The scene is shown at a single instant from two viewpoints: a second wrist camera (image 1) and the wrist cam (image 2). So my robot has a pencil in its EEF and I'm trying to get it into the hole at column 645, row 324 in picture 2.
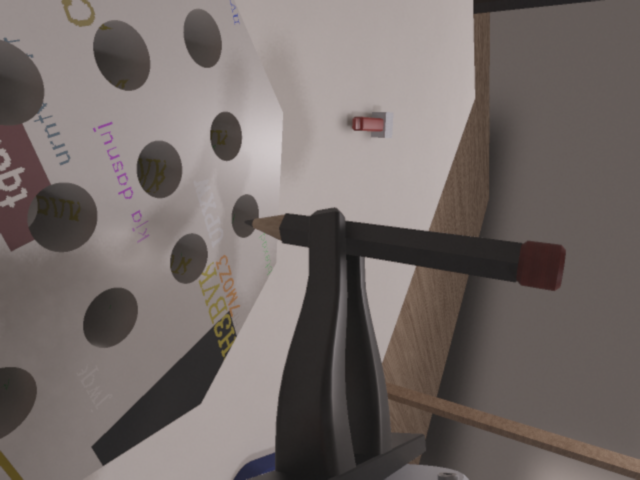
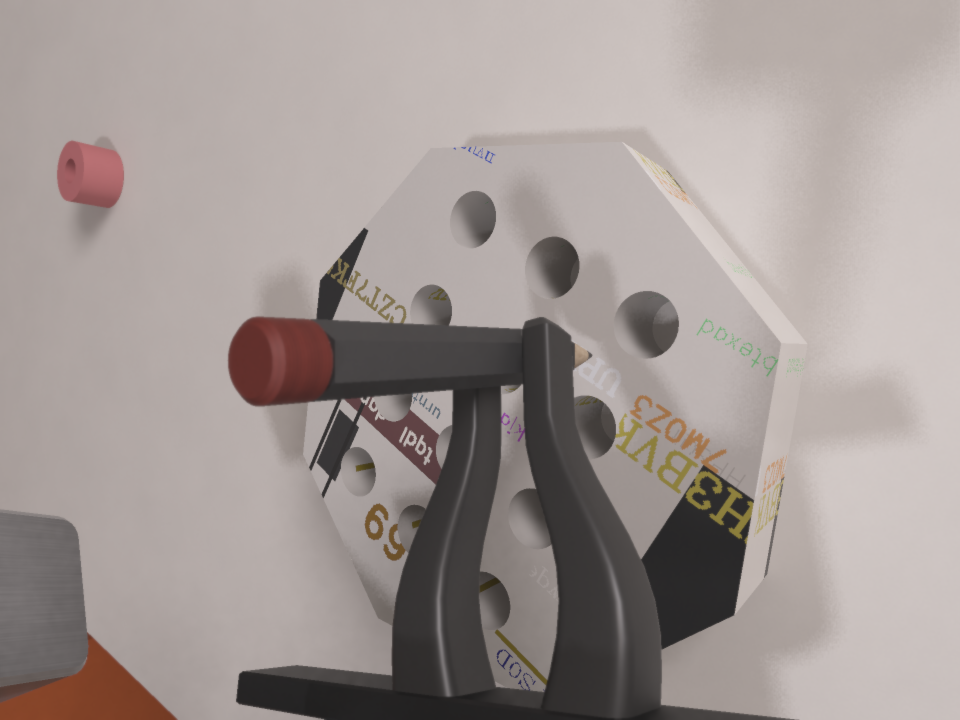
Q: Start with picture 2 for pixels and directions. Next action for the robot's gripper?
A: Move the pencil 7.2 mm up in the image and 9.1 mm toward the camera. Then guide it straight in.
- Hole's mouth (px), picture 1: (245,216)
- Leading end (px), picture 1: (245,222)
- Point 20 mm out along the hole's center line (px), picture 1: (294,222)
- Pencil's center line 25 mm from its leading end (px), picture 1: (314,232)
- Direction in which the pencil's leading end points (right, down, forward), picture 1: [-0.87, -0.13, 0.47]
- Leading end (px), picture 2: (590,355)
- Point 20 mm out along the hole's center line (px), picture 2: (608,321)
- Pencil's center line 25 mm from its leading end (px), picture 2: (532,356)
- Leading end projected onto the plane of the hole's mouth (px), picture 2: (607,355)
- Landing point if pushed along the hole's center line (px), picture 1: (223,218)
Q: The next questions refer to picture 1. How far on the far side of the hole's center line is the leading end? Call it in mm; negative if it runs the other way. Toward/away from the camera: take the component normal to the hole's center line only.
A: -11.4
